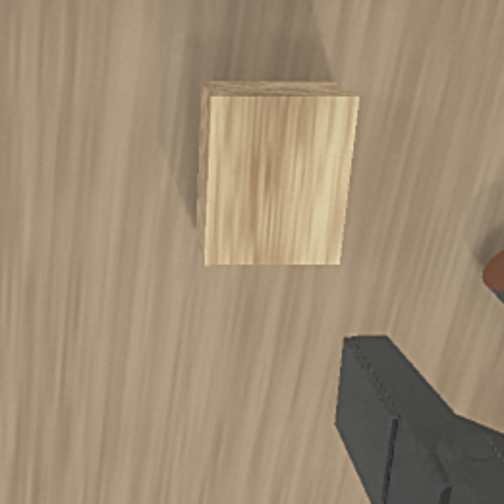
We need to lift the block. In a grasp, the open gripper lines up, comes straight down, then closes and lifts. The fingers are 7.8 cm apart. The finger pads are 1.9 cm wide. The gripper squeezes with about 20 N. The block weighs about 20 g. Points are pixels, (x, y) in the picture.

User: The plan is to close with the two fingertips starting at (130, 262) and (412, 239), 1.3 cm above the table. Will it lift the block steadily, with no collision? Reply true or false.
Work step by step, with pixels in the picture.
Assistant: Way in: clear.
The fingers overlap it by 0.8 cm from their tips.
Width at the pads: 3.6 cm
Once gripped, the pads press on it head-on.
Weight: about 20 g
Center of mass: (269, 171), 1.9 cm horizontally from the middle of where it's gripped
The pads can hold that.
Answer: true
